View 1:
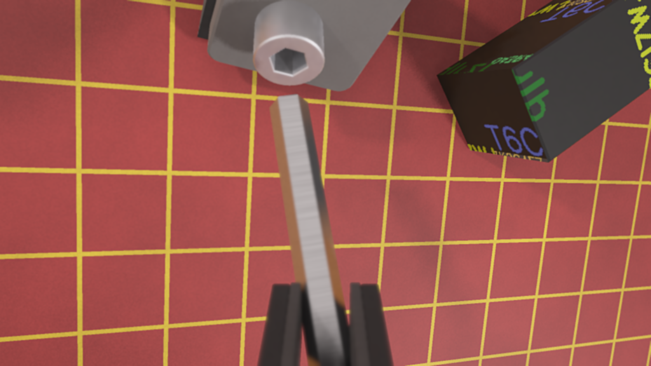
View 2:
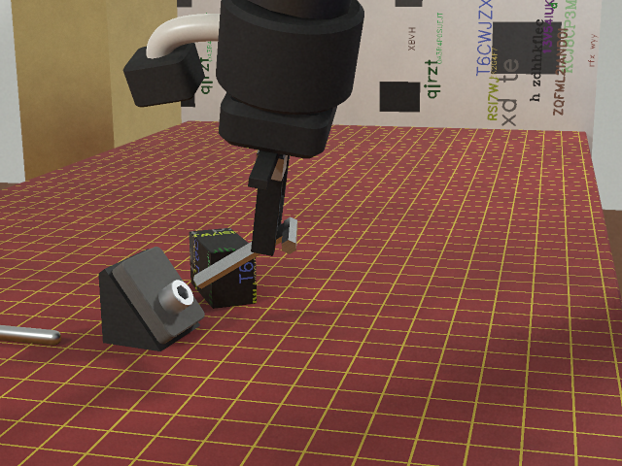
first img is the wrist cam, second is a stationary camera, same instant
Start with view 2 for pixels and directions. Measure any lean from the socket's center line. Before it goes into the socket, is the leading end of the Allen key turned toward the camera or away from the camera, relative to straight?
toward

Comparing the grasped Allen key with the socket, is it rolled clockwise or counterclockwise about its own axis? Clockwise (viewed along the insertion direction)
counterclockwise

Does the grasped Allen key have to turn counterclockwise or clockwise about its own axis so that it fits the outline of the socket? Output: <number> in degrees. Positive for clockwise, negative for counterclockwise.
22.8

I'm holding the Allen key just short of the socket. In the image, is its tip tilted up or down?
Up

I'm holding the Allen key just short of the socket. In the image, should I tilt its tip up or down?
Down
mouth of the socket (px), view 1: (289, 62)
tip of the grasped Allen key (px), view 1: (288, 102)
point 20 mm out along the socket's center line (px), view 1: (288, 127)
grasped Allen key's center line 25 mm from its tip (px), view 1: (304, 200)
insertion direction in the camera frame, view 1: [-0.03, -0.87, 0.49]
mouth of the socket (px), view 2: (182, 292)
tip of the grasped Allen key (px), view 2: (197, 282)
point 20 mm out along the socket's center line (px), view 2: (205, 275)
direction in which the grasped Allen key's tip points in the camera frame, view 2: [-0.83, 0.48, 0.27]
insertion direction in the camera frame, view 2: [-0.73, 0.52, 0.44]
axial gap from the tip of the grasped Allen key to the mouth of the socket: 13 mm
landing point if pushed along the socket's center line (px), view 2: (183, 292)
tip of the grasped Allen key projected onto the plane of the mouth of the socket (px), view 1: (288, 63)

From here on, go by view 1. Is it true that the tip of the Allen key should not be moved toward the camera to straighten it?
Yes

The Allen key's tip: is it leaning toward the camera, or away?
toward
